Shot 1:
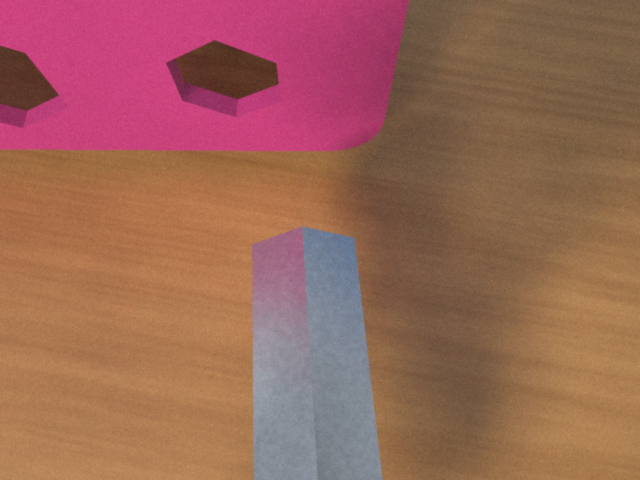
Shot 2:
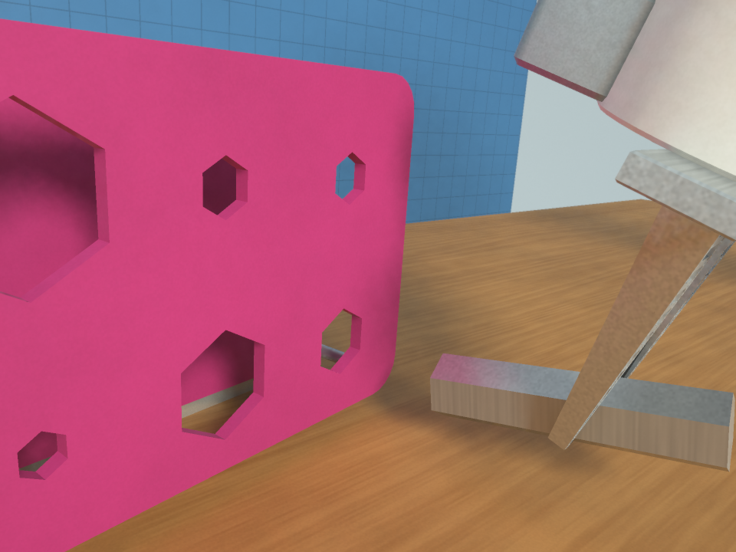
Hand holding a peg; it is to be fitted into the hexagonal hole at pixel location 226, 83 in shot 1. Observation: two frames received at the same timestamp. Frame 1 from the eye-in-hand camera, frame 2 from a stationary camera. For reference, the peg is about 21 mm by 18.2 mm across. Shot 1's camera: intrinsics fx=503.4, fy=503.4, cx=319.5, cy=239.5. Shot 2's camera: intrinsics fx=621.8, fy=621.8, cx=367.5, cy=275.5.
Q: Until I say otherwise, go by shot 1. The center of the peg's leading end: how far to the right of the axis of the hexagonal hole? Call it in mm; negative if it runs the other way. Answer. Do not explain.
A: 16

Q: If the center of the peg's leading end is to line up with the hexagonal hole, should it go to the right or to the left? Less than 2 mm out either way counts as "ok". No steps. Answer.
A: Left

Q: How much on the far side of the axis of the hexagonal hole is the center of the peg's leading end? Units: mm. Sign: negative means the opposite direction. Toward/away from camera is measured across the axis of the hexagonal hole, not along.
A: 8

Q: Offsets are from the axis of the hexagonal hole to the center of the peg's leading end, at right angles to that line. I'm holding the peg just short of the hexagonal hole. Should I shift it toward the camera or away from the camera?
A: I should shift it toward the camera.

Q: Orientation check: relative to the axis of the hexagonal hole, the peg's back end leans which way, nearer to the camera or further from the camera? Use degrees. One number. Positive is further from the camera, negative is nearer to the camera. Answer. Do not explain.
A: -9

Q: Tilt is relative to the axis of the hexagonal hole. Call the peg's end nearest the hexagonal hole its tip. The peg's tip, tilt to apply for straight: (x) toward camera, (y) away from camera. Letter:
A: x
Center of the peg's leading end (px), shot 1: (304, 254)
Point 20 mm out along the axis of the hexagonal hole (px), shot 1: (218, 177)
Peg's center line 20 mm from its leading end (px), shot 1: (310, 360)
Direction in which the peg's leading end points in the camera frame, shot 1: [-0.07, -0.88, 0.47]
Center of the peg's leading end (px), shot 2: (444, 384)
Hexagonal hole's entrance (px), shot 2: (341, 341)
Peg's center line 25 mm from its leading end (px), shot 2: (519, 397)
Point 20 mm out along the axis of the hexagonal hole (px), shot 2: (391, 359)
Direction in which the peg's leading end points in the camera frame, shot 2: [-0.83, -0.05, 0.56]
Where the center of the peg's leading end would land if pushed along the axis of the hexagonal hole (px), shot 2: (368, 357)
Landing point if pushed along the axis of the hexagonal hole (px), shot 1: (307, 113)
